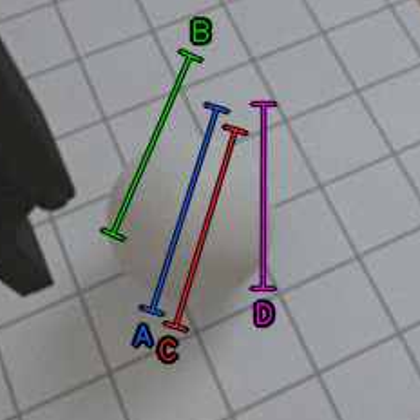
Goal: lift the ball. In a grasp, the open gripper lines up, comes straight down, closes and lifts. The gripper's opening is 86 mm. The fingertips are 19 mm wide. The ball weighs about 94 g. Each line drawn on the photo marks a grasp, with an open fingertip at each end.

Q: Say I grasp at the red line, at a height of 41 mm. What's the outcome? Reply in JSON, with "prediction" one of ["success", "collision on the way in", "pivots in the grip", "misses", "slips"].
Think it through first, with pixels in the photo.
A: Open fingertips: [175, 326] and [235, 130]
Way in: clear.
The fingers overlap it by 26 mm from their tips.
Width at the pads: 64 mm
Once gripped, the pads press on it about 10° from head-on.
Weight: about 94 g
Center of mass: [192, 219], 8 mm horizontally from the middle of where it's gripped
The pads can hold that.
Answer: {"prediction": "success"}
